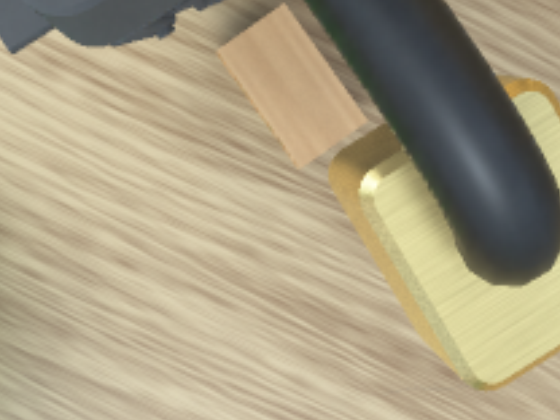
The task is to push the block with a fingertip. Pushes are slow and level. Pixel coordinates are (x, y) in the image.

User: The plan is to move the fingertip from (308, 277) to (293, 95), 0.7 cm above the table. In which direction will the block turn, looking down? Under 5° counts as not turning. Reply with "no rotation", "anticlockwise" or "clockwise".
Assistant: no rotation

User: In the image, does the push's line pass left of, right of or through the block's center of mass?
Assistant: Through it

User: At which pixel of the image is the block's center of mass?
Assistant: (290, 87)
